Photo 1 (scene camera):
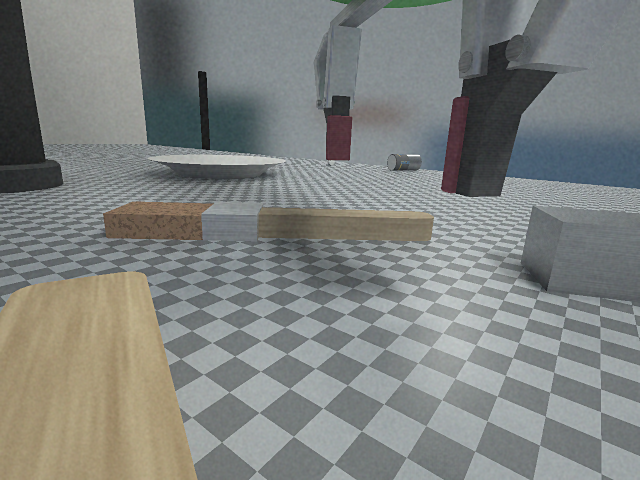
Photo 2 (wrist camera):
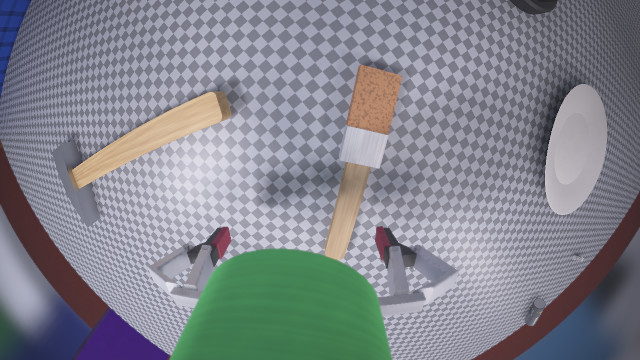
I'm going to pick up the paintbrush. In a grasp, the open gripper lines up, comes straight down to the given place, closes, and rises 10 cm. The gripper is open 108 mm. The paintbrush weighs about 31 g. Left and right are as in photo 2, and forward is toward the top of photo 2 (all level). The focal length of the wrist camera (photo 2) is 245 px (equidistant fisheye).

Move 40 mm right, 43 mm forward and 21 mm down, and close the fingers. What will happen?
The fingers miss it, and close on air.

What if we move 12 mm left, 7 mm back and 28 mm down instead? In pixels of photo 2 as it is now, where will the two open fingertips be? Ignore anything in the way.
(229, 222) and (354, 223)

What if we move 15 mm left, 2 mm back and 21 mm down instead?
(222, 221) and (351, 222)
